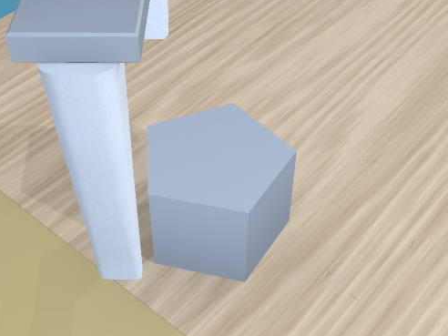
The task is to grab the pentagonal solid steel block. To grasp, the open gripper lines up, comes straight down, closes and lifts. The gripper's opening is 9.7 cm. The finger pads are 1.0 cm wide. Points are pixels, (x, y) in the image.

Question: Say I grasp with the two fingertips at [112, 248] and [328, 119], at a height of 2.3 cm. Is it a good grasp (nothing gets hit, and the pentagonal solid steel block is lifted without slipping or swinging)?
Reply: Yes
